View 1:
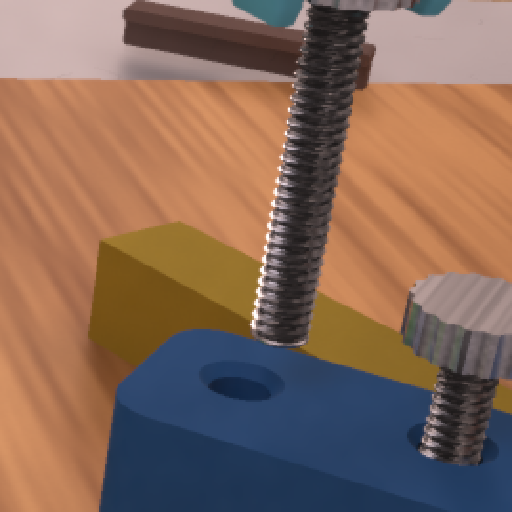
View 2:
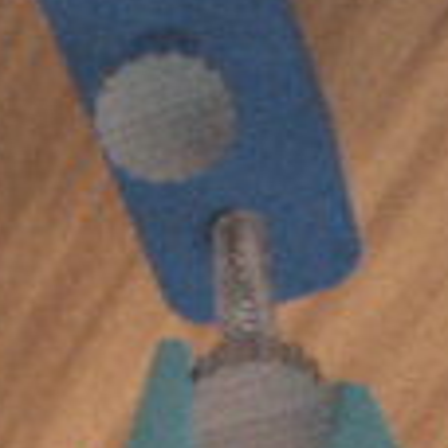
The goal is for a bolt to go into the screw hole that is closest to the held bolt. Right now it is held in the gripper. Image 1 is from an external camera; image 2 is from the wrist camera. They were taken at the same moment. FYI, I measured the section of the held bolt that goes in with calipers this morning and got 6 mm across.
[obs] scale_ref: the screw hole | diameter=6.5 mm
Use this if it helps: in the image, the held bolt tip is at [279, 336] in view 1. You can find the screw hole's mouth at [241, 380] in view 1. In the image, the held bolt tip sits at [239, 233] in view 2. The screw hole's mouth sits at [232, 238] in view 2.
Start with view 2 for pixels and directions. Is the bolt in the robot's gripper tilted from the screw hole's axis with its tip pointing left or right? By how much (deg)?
0°
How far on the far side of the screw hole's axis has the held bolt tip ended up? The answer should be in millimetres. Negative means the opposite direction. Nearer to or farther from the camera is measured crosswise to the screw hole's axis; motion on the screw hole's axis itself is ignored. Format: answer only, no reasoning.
-4
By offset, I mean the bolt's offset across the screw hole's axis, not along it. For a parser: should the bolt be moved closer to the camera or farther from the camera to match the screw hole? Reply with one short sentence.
It should be moved farther from the camera.
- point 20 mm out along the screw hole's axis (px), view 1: [272, 201]
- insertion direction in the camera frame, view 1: [-0.08, 0.88, 0.47]
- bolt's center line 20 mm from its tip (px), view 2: [246, 319]
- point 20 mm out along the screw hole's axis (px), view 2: [239, 322]
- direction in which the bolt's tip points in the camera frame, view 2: [0.02, -0.48, 0.88]
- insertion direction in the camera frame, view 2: [0.02, -0.48, 0.88]
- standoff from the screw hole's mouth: 7 mm
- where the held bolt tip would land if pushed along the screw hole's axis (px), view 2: [236, 207]
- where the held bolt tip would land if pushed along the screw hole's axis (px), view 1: [268, 396]
